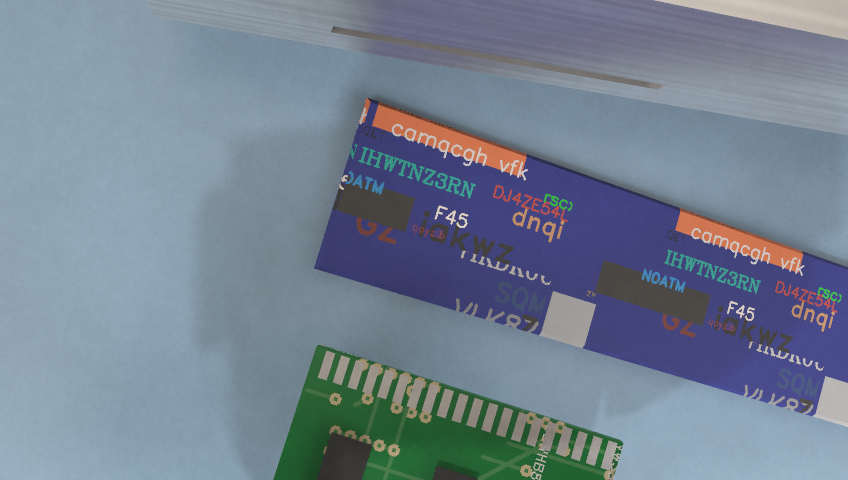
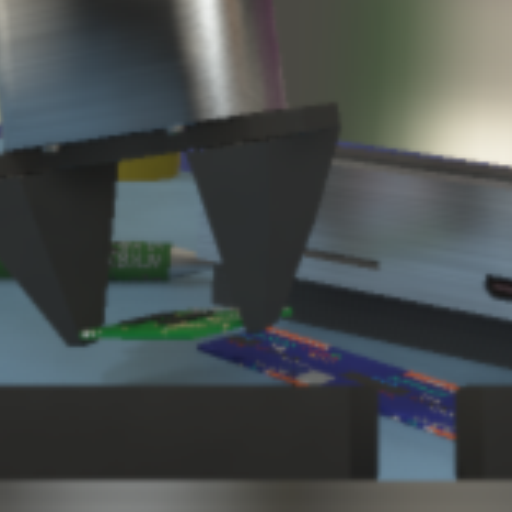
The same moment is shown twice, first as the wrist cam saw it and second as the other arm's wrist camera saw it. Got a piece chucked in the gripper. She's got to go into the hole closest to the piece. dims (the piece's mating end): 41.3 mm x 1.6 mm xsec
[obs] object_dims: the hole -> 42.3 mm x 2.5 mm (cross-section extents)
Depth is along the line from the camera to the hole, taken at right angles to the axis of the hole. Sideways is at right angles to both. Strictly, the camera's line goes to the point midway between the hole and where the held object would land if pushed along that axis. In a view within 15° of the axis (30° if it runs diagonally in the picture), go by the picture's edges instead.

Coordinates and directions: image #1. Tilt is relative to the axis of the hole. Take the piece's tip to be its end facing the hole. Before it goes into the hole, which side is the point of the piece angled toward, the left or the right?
It's angled toward the right.

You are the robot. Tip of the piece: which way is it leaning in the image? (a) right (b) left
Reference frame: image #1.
a

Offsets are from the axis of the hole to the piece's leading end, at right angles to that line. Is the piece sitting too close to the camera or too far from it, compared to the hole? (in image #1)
Too far

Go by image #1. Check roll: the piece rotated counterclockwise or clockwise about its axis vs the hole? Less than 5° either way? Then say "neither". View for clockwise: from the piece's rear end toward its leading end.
Counterclockwise

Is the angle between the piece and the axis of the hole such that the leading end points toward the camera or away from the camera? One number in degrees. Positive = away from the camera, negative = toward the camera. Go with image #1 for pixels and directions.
+4
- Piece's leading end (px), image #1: (469, 392)
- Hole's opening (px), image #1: (505, 59)
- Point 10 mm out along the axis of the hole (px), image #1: (496, 141)
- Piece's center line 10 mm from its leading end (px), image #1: (446, 467)
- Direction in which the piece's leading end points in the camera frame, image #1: [0.30, -0.95, 0.07]
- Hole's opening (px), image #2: (314, 254)
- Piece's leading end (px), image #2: (233, 311)
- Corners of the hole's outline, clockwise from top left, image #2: (253, 238), (379, 261), (378, 270), (253, 247)
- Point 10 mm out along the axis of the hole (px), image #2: (295, 260)
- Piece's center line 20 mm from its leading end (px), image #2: (171, 326)
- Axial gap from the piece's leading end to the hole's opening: 41.6 mm
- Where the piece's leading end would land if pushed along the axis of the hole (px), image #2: (319, 280)
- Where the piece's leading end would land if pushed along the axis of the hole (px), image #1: (503, 75)

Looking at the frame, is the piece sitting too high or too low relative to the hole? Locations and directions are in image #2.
Too low

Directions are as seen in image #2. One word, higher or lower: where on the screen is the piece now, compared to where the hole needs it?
lower
